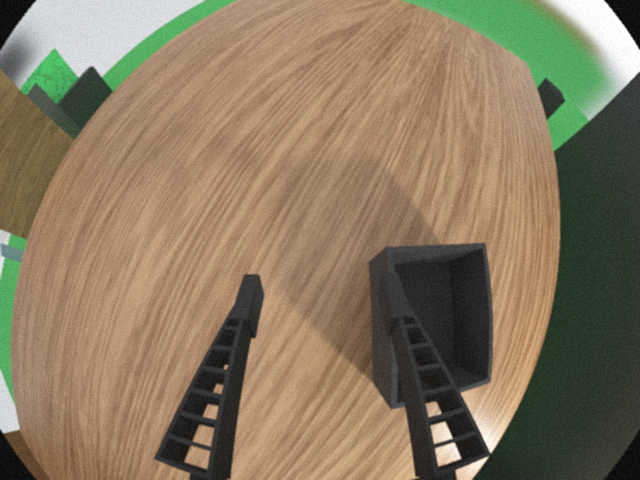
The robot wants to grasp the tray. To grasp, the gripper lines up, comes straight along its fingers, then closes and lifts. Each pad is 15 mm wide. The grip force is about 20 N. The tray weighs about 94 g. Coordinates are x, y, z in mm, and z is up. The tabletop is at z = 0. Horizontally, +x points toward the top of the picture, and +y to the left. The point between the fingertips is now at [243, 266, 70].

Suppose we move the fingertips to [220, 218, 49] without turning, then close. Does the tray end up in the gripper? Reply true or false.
true

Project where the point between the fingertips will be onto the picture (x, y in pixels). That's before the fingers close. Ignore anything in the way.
[395, 320]

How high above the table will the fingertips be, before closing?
49 mm

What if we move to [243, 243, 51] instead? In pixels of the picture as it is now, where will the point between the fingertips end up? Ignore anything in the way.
[356, 287]

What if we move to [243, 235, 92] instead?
[387, 281]

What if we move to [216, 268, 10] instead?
[317, 323]

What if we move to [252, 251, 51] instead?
[344, 272]
